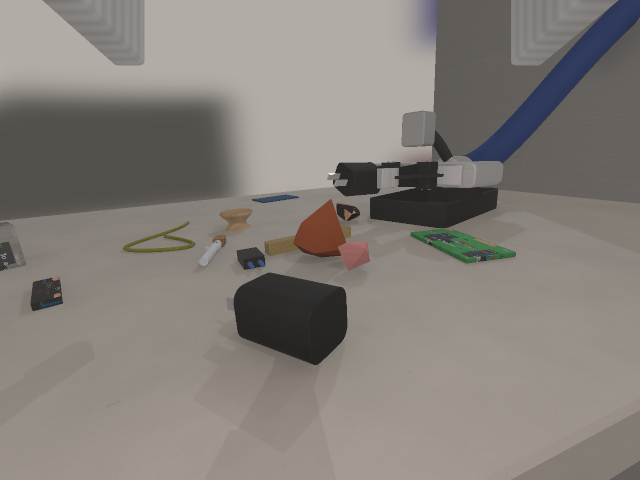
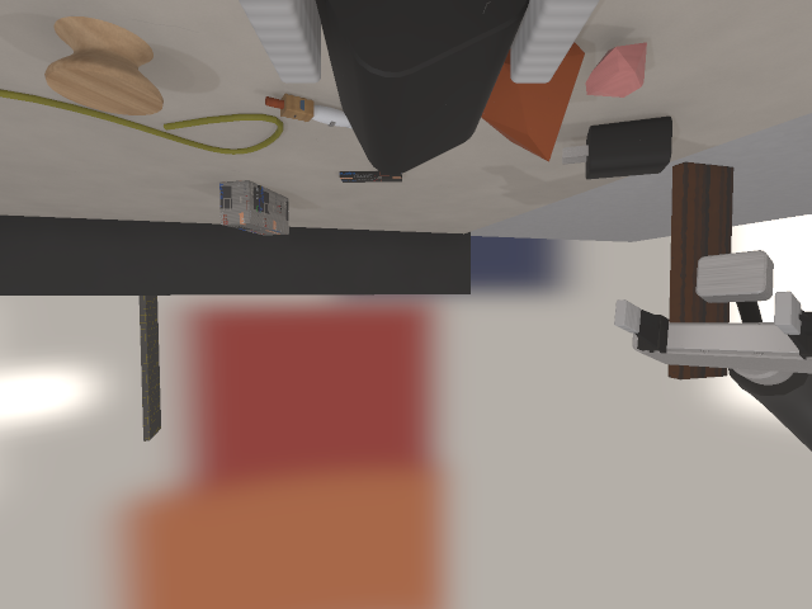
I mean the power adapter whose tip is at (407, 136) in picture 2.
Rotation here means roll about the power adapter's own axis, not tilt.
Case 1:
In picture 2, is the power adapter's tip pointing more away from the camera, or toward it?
Away
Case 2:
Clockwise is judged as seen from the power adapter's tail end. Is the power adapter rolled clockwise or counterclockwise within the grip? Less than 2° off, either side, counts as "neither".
Counterclockwise
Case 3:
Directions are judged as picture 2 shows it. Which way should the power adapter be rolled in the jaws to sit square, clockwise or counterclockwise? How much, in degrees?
27.1° clockwise
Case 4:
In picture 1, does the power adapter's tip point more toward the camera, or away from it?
Toward
